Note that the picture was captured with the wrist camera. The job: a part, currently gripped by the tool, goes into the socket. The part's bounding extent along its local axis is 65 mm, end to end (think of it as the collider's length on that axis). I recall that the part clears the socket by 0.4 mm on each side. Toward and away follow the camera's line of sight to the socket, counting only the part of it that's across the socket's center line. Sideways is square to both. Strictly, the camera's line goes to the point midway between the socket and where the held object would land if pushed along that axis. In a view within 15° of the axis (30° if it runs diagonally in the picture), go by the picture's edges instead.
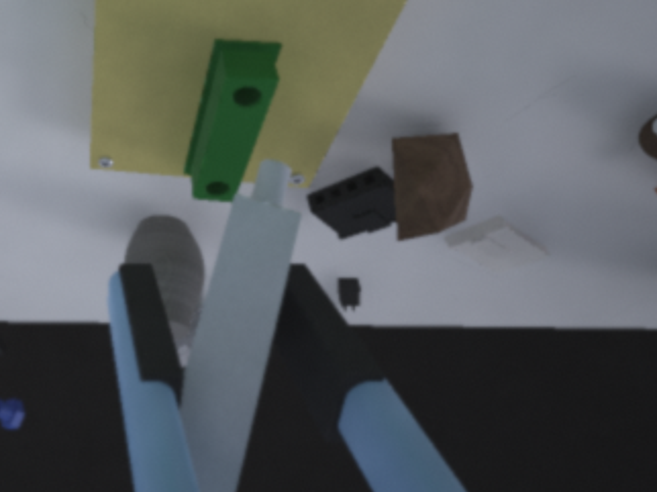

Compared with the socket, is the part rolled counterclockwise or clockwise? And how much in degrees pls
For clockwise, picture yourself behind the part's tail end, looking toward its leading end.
Counterclockwise, 8°

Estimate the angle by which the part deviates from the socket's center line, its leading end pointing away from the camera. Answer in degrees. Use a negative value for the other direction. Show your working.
If it were straight, the part would be seen about 54° from end-on
It's seen about 74° from end-on
Its tail end leans 74 - 54 = 20° away from the camera, so its leading end points towards the camera
=> -20

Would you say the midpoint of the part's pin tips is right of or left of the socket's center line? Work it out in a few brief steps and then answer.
Leading end at [267, 187], socket at [230, 148]
Gap along the axis ≈ 18.5 mm
Pushed straight in, it lands at [255, 131]
Its miss has a component of 27.4 px right
Scale that way ≈ 3.9 px/mm
Offset = 27.4 / 3.9 = 7.0 mm
=> Right

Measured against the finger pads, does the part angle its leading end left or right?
Right

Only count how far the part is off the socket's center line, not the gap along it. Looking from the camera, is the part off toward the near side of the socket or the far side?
Near side

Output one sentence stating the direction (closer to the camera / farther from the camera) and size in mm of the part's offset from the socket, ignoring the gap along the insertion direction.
The part is 5.5 mm closer to the camera.

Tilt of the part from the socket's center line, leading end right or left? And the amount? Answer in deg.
Right, 23°

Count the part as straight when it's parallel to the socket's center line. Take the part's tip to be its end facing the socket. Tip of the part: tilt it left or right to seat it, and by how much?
Left by 23°

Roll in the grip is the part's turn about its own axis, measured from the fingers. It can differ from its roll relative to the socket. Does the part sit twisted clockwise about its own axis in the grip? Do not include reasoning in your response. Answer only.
No
